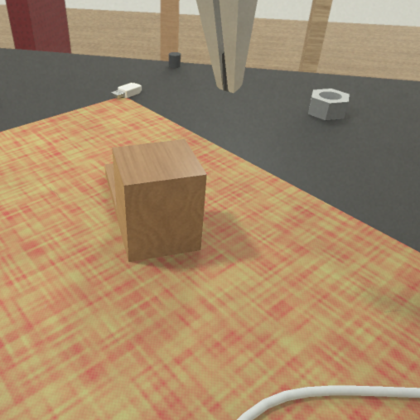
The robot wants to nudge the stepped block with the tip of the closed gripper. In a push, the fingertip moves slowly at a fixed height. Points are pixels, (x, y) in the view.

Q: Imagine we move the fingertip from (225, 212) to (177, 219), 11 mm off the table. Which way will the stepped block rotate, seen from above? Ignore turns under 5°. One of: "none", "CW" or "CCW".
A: CW
